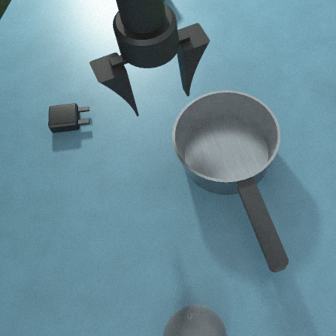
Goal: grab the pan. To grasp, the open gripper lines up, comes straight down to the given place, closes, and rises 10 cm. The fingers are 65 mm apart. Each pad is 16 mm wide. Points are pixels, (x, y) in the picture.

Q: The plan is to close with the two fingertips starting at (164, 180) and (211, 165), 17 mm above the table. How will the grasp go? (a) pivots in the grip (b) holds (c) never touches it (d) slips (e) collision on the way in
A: a
